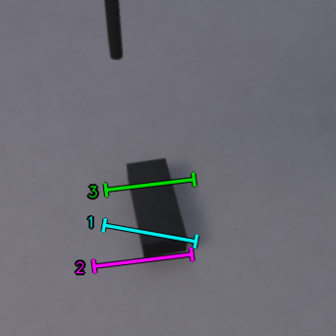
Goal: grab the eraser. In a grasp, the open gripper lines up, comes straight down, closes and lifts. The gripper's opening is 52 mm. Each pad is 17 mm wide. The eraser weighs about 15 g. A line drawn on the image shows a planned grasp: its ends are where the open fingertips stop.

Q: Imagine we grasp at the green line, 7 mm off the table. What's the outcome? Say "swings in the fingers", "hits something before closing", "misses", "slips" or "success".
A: success
